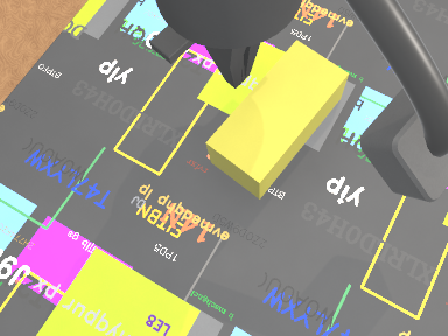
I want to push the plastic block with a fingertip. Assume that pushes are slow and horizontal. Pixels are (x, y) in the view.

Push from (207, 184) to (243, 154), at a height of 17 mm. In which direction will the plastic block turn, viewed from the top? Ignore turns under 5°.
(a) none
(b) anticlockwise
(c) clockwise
a
